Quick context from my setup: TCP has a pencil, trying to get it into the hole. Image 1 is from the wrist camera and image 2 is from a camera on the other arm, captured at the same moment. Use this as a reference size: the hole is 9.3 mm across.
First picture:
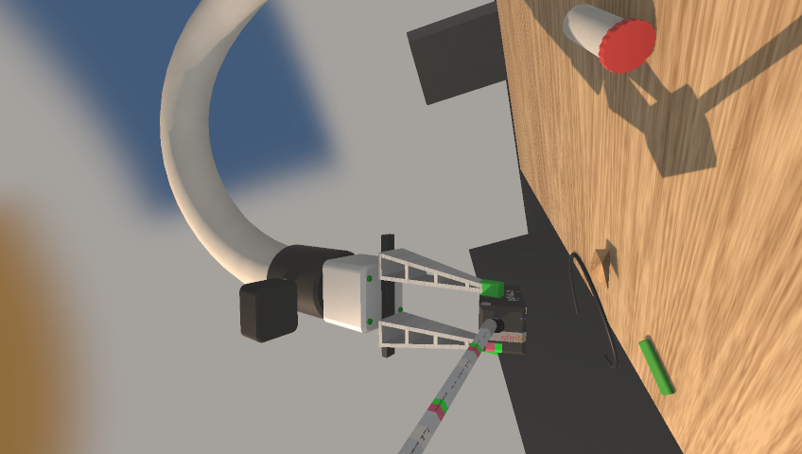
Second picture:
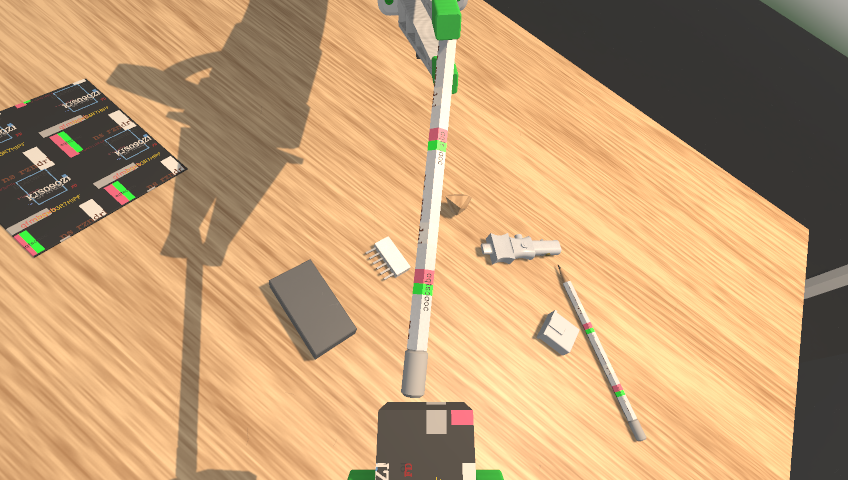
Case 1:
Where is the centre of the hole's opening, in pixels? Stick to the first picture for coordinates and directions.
[496, 325]
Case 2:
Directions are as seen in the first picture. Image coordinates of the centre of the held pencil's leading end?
[490, 324]
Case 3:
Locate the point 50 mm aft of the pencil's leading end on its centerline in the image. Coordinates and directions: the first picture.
[465, 365]
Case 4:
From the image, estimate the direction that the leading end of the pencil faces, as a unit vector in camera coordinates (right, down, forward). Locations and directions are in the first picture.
[0.45, -0.16, 0.88]
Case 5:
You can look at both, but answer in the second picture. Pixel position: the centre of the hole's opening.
[416, 403]
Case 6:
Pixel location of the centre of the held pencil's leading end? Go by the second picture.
[412, 396]
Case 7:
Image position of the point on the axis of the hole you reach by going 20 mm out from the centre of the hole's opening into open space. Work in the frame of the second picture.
[416, 341]
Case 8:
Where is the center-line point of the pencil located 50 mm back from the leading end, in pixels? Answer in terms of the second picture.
[427, 244]
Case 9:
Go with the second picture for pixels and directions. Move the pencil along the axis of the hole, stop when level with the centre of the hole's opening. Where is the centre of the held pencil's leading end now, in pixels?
[412, 402]
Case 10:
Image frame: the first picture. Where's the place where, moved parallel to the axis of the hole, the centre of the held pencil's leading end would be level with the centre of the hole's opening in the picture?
[490, 323]
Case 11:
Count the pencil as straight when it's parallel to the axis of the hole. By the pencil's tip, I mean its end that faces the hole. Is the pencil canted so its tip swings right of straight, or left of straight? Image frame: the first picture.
Right
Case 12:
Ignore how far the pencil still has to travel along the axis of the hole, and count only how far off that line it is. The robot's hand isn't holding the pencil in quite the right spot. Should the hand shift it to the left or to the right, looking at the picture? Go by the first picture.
It should shift it to the right.
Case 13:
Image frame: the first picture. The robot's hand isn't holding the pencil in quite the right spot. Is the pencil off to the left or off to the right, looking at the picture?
It's off to the left.
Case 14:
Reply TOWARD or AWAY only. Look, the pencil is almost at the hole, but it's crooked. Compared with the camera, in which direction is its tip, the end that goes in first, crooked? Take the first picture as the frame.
TOWARD
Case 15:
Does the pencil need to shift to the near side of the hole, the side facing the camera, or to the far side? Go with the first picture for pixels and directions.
far
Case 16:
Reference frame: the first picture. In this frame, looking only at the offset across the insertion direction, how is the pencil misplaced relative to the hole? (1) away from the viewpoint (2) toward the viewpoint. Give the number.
2
